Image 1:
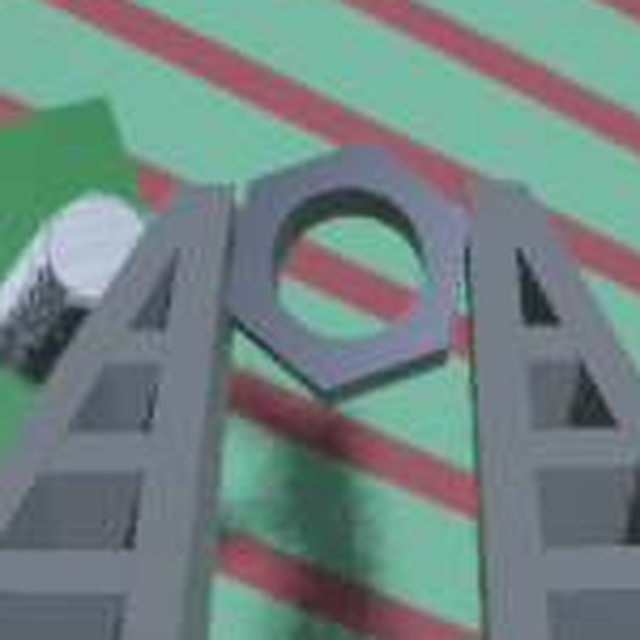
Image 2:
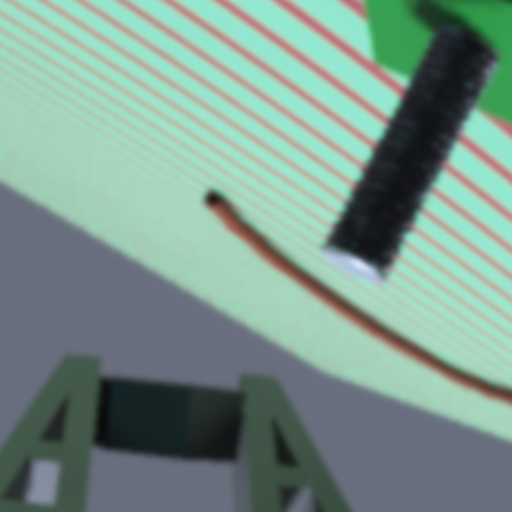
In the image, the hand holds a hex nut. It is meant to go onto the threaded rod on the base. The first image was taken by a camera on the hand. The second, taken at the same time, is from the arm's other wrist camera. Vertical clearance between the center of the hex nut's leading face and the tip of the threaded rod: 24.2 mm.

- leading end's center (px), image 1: [351, 287]
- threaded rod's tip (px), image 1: [100, 248]
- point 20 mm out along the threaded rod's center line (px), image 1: [157, 184]
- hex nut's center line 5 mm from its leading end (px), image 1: [348, 272]
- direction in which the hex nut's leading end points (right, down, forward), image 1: [-0.01, 0.25, 0.97]
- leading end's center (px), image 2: [171, 383]
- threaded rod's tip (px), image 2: [351, 268]
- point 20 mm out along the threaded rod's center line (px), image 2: [279, 404]
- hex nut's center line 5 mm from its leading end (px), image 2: [166, 424]
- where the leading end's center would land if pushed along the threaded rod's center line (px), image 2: [266, 207]
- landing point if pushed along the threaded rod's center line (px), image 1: [255, 349]
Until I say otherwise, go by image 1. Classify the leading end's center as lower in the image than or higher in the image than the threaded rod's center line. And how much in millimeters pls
lower, 8 mm
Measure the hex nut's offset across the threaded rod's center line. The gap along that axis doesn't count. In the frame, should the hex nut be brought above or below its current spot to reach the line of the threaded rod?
Above
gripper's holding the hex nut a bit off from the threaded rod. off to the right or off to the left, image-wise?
to the right
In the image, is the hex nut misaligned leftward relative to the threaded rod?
No
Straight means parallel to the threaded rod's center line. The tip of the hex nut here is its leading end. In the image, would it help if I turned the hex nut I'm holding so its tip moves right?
No
